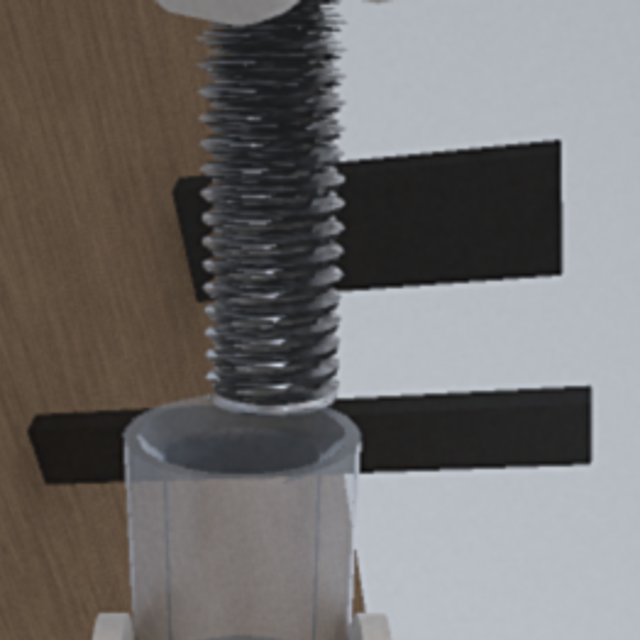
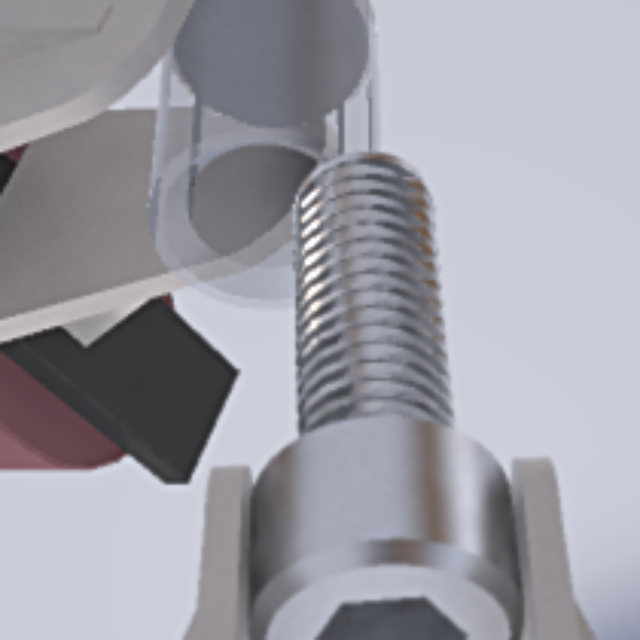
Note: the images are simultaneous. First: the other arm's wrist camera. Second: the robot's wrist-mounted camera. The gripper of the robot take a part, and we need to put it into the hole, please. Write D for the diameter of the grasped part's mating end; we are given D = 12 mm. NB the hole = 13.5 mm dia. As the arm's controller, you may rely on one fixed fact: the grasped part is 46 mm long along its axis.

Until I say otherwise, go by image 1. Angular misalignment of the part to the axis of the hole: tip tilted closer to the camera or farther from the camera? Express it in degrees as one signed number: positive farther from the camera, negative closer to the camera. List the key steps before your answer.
Tip at (273, 397)
20 mm back along its center line: (272, 157)
If it were straight, that would be at (276, 158)
The difference has a component of 1.7 px farther from the camera
At about 2.32 px/mm, that's 1.7 / 2.32 = 0.7 mm
Its rear end leans asin(0.7 / 20) = 2° that way, so its tip points closer to the camera
=> -2
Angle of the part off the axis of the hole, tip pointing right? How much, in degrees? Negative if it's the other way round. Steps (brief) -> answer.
Tip at (273, 397)
20 mm back along its center line: (272, 157)
If it were straight, that would be at (276, 158)
The difference has a component of 4.0 px left
At about 12.27 px/mm, that's 4.0 / 12.27 = 0.3 mm
Its rear end leans asin(0.3 / 20) = 1° that way, so its tip points right
=> +1
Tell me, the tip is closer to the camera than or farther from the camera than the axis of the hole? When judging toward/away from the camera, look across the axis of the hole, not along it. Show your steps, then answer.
Image 1: tip at (273, 397), hole at (242, 433)
Image 2: tip at (363, 205), hole at (266, 224)
Let g be the gap along the axis, d the offset away from image 1's camera, and s the offset to the right in image 1
s ≈ 2.7 mm
In image 1 it looks 3.2 mm out along the axis: 0.93 g + 0.36 d = 3.2
In image 2 it looks 8.1 mm across the axis (right is positive): 0.79 d + 0.61 s = 8.1
Solving: g = 0.3 mm, d = 8.2 mm
=> Farther
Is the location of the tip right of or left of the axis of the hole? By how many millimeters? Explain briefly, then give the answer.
Tip at (273, 397), hole at (242, 433)
Gap along the axis ≈ 0.4 mm
Pushed straight in, it lands at (273, 401)
Its miss has a component of 31.1 px right
Scale that way ≈ 11.5 px/mm
Offset = 31.1 / 11.5 = 2.7 mm
=> 2.7 mm right
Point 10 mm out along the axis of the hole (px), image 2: (263, 306)
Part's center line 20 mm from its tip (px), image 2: (372, 372)
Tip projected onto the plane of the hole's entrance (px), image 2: (363, 202)
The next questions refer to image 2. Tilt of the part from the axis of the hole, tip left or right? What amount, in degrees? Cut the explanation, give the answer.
1 degree left
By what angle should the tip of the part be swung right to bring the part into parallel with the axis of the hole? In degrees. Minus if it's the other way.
+1
